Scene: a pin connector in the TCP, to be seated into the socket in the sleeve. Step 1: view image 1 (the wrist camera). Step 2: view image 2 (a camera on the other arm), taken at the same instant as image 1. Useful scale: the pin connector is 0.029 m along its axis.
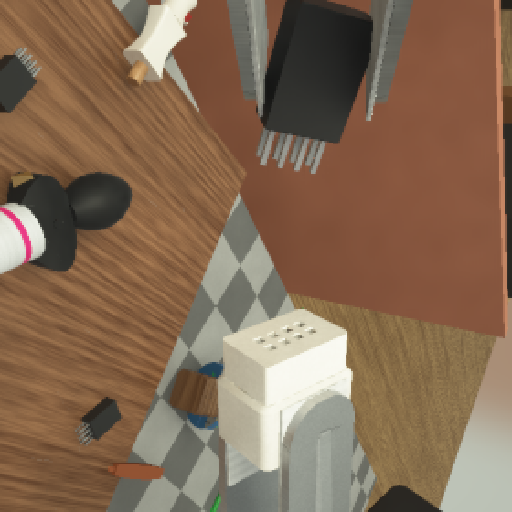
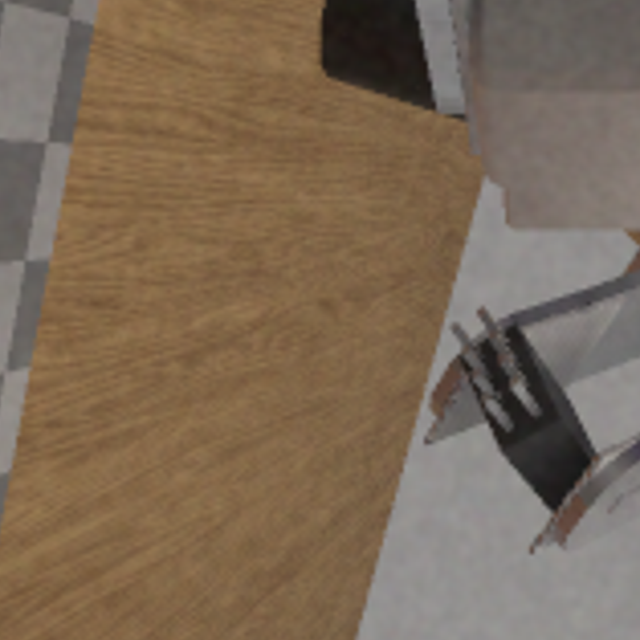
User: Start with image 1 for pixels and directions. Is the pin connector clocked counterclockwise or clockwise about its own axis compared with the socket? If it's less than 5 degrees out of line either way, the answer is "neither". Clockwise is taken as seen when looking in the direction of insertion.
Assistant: Clockwise
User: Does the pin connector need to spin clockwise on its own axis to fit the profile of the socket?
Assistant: No
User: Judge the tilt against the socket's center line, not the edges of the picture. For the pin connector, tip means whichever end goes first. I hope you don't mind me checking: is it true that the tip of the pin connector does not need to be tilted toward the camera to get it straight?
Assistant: No
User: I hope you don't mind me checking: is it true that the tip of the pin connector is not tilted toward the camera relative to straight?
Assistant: Yes
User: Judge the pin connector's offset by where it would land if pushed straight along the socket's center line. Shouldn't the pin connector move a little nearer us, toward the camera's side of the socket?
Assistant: Yes
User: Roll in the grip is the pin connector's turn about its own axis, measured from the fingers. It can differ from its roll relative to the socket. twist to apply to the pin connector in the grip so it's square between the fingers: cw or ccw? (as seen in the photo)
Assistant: cw
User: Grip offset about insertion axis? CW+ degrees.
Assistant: -18°
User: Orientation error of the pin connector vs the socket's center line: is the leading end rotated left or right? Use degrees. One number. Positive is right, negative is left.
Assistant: -16
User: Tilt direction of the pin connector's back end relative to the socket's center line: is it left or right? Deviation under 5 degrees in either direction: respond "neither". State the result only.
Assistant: Right
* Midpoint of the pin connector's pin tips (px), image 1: x=285, y=163
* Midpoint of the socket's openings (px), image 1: x=285, y=335
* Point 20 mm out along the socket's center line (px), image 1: x=287, y=240
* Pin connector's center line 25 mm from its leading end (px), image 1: x=327, y=33
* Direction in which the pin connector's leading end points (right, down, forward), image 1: [-0.31, 0.76, 0.57]
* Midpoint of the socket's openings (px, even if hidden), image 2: x=586, y=124
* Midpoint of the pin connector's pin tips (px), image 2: x=483, y=354
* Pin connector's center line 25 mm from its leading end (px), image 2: x=556, y=449
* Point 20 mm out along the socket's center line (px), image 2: x=585, y=233
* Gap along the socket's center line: 31 mm
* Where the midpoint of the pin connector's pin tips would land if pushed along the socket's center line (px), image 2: x=461, y=213
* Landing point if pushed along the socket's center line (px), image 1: x=283, y=303
